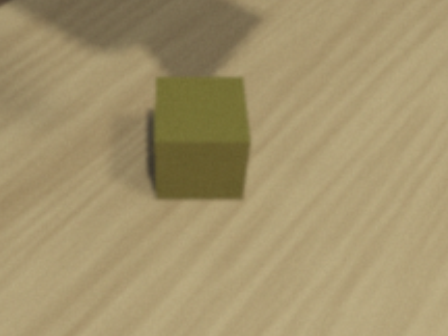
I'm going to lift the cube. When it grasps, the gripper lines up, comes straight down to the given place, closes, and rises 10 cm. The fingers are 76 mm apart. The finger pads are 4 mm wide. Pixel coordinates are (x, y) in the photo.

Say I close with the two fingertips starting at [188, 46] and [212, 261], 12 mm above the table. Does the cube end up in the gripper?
Yes.
